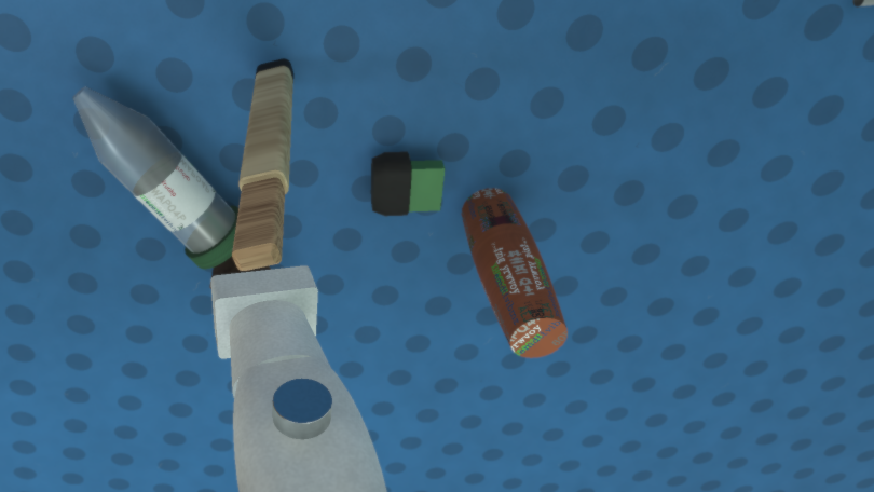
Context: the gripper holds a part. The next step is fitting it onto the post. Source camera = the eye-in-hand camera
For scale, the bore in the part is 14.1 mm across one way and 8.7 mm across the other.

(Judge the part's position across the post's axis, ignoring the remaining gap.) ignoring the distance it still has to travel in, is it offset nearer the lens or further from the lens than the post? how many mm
nearer the lens, 0.6 mm
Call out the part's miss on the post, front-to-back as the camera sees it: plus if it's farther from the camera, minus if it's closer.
-0.6 mm
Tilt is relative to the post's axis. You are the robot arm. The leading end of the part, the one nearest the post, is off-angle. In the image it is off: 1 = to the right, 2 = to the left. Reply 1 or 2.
2
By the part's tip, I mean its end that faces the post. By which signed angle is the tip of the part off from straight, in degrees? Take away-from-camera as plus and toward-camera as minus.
+5°
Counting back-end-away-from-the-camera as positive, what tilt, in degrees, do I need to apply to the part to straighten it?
5 degrees
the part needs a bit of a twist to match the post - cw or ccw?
ccw
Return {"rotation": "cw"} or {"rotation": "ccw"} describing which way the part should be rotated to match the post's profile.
{"rotation": "ccw"}
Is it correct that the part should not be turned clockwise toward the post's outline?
Yes
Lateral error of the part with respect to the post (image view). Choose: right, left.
Right
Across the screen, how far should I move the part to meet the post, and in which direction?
2.2 mm to the left
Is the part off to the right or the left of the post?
It's off to the right.
